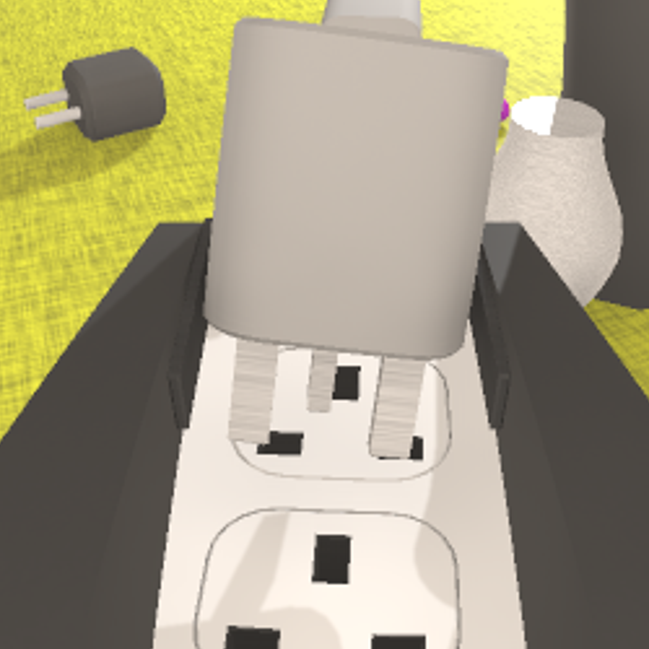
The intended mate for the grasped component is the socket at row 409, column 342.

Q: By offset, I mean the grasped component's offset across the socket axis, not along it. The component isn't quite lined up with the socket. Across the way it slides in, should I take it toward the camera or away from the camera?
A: away
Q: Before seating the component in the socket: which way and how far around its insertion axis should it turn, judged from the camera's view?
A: clockwise 3°
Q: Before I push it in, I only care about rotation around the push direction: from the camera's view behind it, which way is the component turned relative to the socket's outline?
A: Counterclockwise
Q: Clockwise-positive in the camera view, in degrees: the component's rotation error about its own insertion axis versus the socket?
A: -3°
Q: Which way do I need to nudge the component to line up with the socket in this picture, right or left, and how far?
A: Right, 4.4 mm
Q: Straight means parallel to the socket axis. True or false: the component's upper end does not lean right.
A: false
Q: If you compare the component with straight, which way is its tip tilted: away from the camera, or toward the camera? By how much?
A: Toward the camera, 21 degrees
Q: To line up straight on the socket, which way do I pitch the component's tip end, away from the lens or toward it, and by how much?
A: Away from the lens, 21°
